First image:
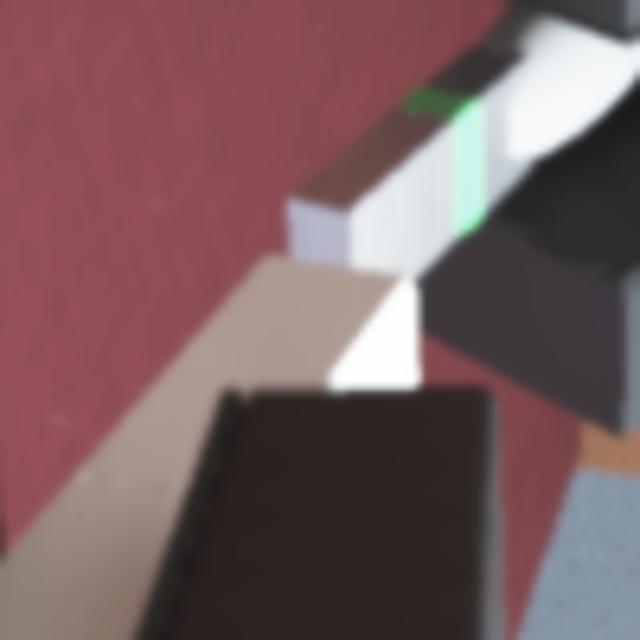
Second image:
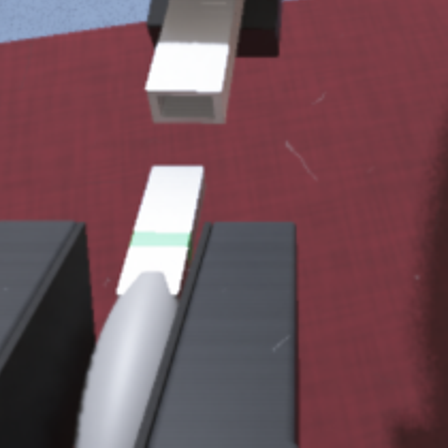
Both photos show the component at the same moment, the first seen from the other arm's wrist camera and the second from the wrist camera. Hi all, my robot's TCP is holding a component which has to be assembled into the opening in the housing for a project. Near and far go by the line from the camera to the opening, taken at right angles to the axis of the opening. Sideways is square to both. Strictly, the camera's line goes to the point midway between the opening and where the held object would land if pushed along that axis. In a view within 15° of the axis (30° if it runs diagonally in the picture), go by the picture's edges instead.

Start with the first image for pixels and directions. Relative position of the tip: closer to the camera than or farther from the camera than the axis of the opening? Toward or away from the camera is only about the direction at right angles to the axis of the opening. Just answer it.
farther
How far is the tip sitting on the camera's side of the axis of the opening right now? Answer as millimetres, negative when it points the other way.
-3
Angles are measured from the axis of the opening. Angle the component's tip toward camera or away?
toward
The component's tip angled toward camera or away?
away
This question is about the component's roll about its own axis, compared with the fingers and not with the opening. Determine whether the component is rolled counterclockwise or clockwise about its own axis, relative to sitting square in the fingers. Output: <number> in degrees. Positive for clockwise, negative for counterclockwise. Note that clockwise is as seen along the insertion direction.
0
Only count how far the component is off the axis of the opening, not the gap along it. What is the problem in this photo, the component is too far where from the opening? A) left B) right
A
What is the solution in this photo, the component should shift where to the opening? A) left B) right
B
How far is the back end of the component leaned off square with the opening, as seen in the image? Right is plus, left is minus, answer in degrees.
6°
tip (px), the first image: (321, 265)
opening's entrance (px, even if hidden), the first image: (343, 363)
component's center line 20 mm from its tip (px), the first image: (501, 105)
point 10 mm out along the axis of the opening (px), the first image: (419, 260)
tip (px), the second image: (180, 175)
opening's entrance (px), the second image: (186, 106)
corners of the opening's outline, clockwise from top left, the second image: (156, 95), (212, 96), (215, 118), (160, 116)
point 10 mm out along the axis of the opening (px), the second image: (174, 164)
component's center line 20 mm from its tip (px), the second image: (149, 302)
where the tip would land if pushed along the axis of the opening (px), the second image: (189, 127)
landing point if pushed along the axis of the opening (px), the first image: (251, 351)
